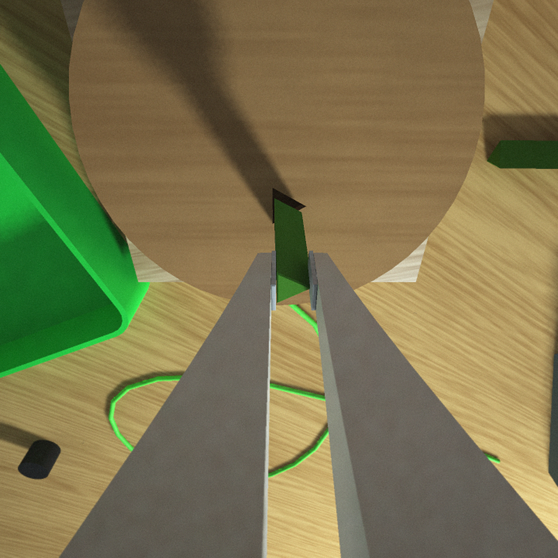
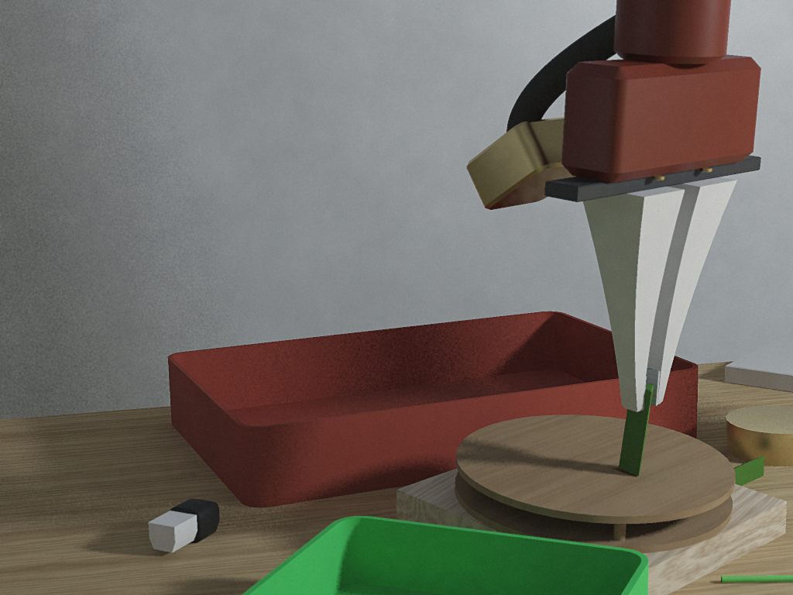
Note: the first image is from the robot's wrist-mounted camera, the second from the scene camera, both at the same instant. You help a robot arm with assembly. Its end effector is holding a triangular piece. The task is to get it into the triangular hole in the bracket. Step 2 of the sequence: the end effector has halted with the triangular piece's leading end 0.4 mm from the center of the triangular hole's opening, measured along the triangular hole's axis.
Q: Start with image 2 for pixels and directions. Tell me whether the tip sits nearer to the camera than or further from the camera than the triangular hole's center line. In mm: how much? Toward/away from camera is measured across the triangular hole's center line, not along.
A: Nearer, 1.1 mm

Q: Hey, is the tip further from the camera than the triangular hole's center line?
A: No

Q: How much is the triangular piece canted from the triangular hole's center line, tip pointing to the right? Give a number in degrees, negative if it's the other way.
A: -4

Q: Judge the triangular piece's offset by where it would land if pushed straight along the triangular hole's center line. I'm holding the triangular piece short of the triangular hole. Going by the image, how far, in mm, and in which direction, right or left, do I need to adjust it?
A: 1.5 mm, left

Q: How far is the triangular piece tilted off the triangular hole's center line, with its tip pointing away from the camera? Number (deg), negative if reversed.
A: 1

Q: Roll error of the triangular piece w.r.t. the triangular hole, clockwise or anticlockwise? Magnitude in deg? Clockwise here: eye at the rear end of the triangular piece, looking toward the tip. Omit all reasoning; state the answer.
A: 0°

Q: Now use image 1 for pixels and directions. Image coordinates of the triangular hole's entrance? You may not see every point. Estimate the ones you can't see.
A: (283, 206)

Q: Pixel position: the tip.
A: (283, 211)

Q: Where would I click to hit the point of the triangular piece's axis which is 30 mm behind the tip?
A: (287, 266)

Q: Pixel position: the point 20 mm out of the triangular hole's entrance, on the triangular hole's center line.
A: (284, 235)

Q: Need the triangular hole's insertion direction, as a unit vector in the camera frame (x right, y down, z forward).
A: [0.00, -0.59, 0.81]

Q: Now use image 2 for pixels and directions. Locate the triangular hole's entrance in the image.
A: (629, 470)

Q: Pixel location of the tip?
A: (632, 471)

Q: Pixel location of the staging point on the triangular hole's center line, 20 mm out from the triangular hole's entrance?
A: (632, 427)

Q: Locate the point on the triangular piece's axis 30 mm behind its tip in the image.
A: (642, 406)

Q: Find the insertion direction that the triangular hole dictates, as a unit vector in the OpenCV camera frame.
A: [-0.03, 0.97, 0.25]

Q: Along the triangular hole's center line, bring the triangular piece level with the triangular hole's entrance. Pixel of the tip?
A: (632, 471)

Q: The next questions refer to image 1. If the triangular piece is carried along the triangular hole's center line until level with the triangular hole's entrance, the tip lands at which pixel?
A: (283, 211)
